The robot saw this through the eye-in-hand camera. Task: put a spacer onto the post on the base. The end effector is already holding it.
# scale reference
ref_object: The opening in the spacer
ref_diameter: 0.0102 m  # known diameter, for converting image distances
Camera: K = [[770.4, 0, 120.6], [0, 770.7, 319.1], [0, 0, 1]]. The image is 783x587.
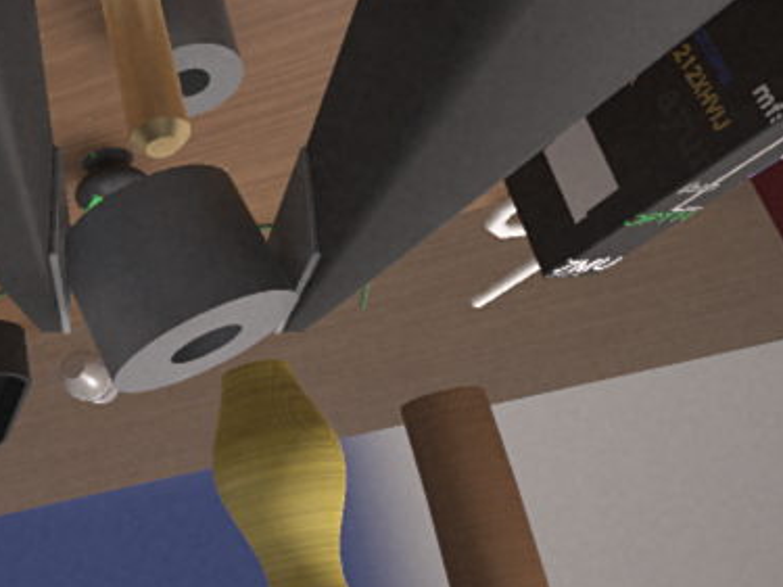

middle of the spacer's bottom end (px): (145, 224)
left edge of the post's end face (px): (145, 151)
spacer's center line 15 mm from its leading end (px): (192, 317)
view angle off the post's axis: 57°
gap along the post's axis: 0.0133 m
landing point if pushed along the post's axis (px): (129, 143)
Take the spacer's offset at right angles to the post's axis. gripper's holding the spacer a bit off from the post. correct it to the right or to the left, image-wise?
to the right
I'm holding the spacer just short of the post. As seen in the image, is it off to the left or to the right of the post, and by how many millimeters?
To the left, 4.6 mm
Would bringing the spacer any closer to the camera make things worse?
Yes
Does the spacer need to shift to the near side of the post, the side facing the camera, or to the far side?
far
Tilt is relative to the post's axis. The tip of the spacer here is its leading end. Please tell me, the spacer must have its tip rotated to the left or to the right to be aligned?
To the right.
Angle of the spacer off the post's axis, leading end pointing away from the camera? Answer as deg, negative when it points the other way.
-3
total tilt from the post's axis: 14°
